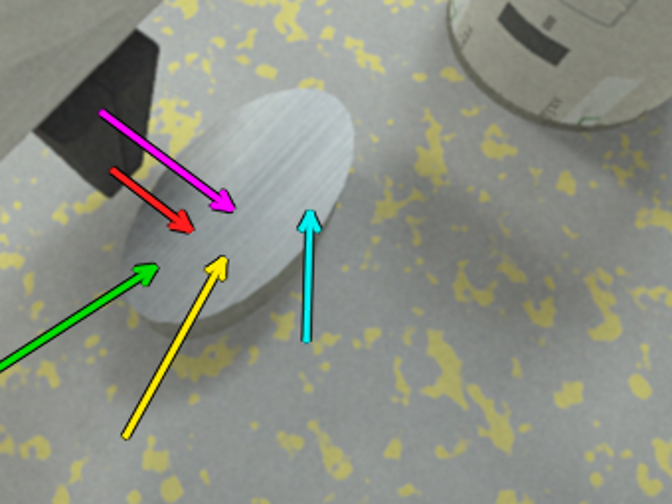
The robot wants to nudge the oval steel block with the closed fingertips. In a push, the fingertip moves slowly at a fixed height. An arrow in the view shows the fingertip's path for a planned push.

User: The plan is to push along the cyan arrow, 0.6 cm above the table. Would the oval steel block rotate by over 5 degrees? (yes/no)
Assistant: yes
